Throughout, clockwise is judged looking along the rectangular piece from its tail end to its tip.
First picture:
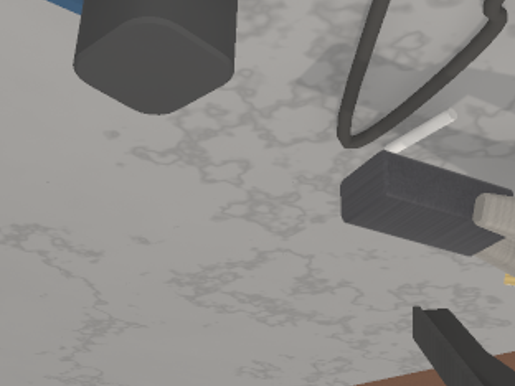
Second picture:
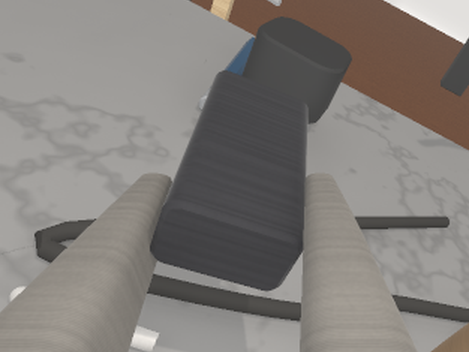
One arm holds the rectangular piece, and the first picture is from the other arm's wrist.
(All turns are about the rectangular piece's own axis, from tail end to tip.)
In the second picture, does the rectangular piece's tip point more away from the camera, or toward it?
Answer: Away
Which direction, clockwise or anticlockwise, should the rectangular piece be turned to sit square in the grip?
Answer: Anticlockwise
